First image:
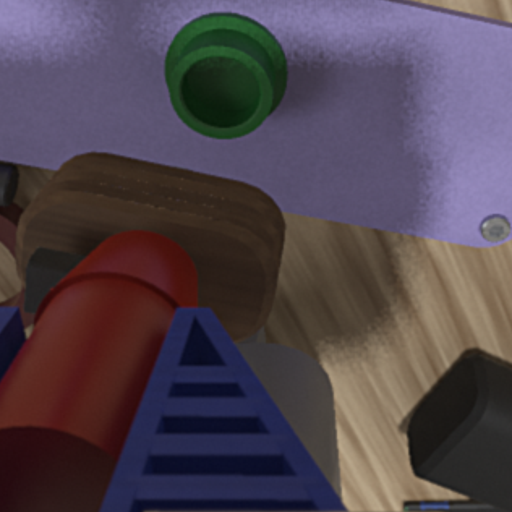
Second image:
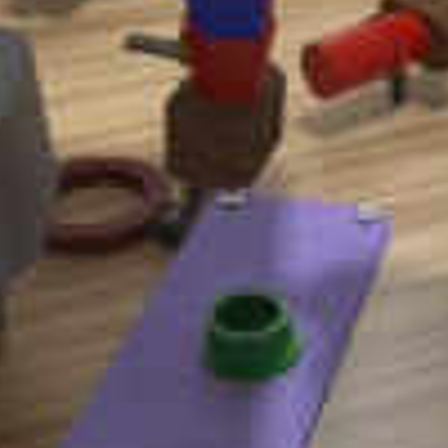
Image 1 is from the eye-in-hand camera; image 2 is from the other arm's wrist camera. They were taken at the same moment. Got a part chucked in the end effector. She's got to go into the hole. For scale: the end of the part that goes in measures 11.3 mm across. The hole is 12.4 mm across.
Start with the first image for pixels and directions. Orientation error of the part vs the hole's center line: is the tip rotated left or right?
Right
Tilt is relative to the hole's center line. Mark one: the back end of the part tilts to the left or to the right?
left
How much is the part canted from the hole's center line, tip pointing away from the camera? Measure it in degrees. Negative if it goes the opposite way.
5.8
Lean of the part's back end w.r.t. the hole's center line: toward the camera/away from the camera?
Toward
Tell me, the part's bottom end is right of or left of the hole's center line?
Left
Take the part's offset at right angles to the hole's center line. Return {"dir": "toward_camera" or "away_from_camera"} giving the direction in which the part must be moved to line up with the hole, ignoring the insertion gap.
{"dir": "toward_camera"}
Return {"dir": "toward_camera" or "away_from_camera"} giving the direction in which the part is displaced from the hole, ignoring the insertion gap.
{"dir": "away_from_camera"}
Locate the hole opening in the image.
(220, 94)
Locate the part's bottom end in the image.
(177, 203)
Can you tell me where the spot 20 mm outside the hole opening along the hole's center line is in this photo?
(203, 158)
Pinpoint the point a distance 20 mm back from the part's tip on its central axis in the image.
(139, 288)
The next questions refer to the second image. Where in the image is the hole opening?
(247, 312)
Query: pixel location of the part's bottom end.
(224, 179)
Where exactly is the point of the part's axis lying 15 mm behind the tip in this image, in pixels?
(226, 102)
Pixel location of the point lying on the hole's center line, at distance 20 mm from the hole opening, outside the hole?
(238, 224)
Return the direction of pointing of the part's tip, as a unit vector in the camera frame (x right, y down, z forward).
[-0.10, 0.76, 0.64]
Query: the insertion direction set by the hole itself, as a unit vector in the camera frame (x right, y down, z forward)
[0.02, 0.75, 0.66]
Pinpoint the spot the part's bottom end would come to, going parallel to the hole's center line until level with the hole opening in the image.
(237, 305)
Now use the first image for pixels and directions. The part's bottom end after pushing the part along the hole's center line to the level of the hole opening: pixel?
(205, 106)
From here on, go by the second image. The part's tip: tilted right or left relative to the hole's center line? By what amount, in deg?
6.8 deg left
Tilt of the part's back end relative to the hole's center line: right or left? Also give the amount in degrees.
6.8 deg right
